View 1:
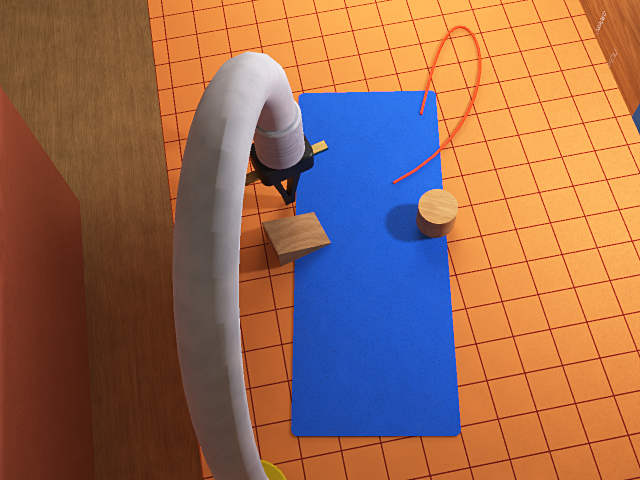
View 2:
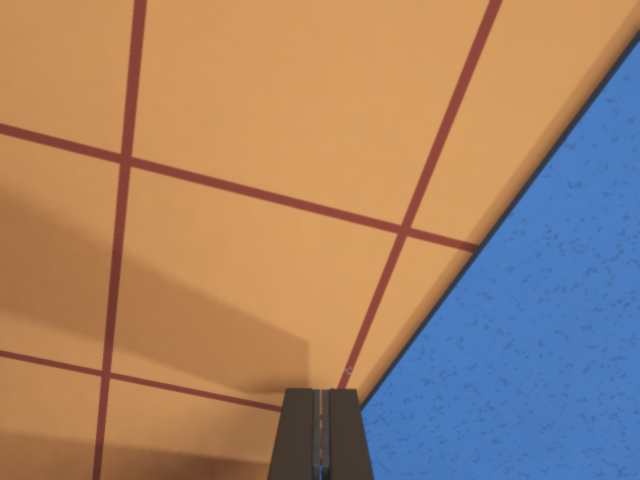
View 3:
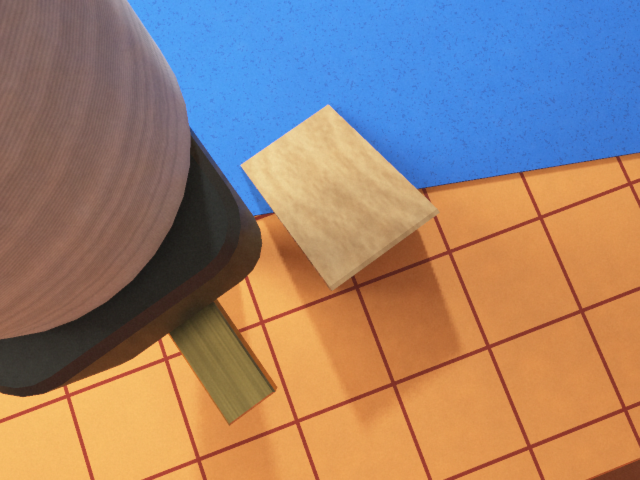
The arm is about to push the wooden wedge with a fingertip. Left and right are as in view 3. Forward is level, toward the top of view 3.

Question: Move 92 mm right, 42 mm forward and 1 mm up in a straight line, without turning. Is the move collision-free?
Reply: No.
